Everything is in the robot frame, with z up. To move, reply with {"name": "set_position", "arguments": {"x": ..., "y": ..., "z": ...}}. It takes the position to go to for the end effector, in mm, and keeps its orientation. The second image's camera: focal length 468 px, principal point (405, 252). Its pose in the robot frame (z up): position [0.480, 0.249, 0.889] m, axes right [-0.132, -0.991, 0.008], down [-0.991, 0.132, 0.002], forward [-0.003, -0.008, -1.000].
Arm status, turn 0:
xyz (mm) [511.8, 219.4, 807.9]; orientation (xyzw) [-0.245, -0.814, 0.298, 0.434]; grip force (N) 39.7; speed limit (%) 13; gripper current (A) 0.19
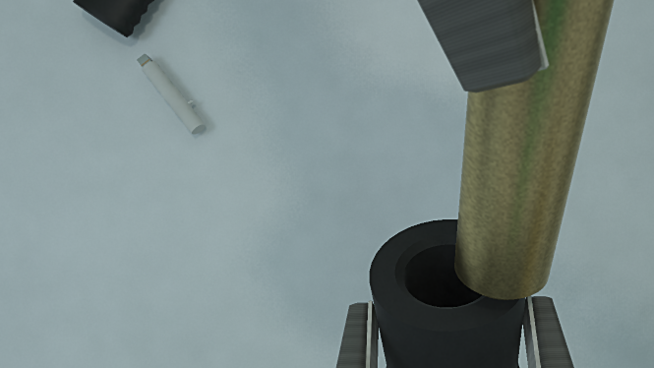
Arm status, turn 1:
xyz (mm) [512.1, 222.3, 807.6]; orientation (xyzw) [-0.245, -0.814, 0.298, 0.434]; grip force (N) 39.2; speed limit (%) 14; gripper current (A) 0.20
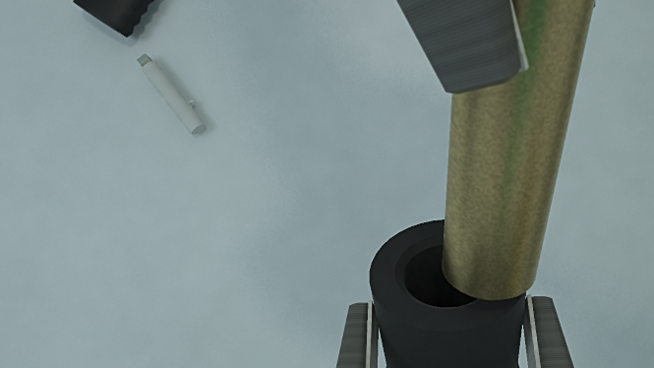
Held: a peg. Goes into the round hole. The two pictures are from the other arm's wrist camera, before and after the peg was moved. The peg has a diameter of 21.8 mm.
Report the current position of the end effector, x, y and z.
[512.1, 222.3, 807.6]
